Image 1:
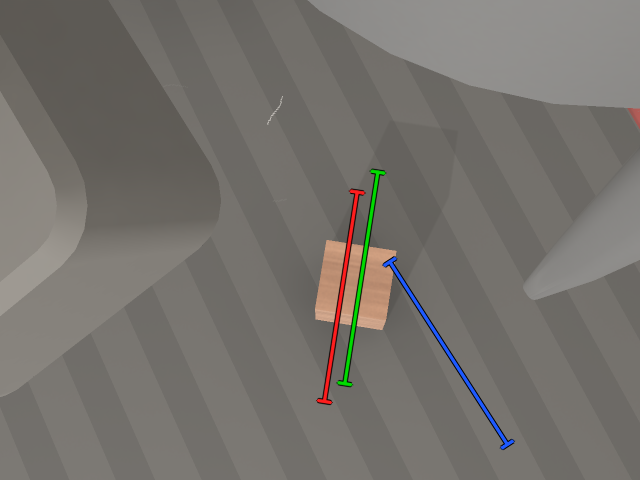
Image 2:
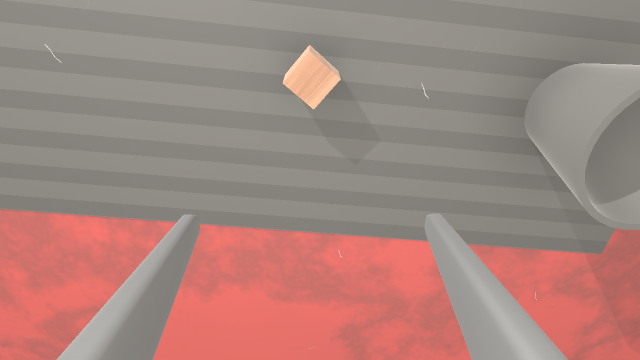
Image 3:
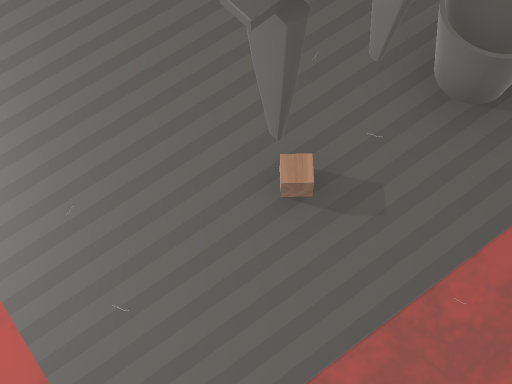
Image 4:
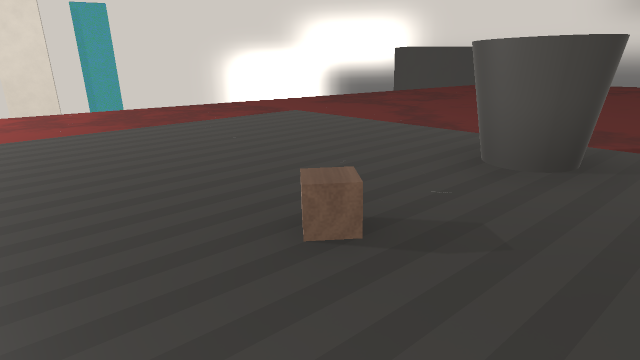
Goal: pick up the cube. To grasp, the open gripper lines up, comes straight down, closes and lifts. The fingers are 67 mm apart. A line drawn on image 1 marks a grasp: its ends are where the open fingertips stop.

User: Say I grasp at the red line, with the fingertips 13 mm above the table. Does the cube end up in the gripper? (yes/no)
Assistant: yes
